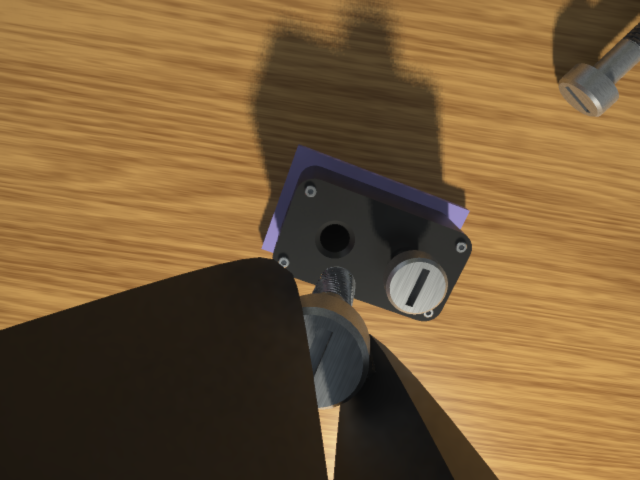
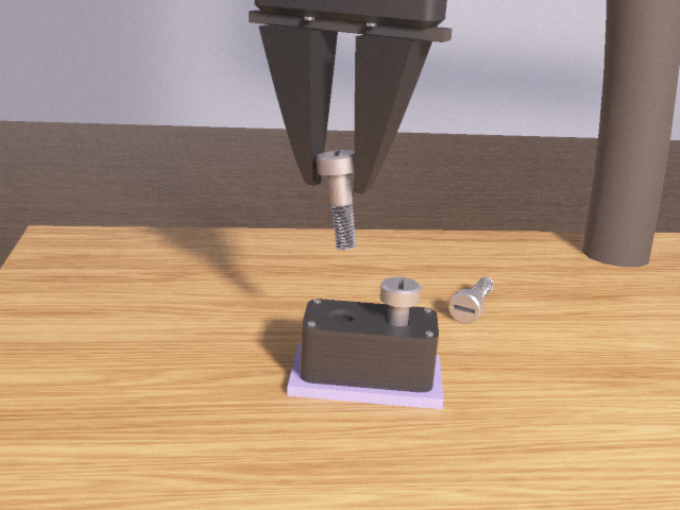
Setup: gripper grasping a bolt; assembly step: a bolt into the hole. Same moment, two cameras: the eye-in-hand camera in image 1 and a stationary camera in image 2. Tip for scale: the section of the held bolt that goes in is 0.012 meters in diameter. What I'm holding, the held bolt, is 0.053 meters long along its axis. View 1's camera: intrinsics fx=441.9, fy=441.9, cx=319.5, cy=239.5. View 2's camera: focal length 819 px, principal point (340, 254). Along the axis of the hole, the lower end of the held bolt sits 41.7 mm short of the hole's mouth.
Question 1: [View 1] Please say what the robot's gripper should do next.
Tilt the bolt's back end 7° right and 7° away from the camera, pivoting on its tip. Move the bolt 0.001 m right and 0.001 m towards the camera. Then slide it straight in.
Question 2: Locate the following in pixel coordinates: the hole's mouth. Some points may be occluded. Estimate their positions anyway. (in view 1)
(335, 239)
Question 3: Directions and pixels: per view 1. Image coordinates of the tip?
(337, 283)
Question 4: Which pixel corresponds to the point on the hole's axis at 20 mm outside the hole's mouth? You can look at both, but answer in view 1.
(336, 257)
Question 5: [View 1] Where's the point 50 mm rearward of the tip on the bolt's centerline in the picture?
(314, 356)
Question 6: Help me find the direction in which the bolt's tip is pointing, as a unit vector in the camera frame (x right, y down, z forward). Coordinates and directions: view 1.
[0.13, -0.21, 0.97]
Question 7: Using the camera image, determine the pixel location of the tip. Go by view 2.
(346, 247)
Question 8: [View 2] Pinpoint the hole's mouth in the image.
(342, 315)
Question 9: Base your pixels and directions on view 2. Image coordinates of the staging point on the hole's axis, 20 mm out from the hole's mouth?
(344, 283)
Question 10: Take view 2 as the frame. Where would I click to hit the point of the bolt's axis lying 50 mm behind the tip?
(337, 158)
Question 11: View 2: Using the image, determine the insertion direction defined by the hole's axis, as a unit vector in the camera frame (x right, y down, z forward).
[-0.06, 0.93, 0.35]
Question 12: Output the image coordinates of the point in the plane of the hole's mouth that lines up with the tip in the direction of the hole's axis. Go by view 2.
(341, 316)
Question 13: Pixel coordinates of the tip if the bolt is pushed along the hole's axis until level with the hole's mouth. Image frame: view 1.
(333, 241)
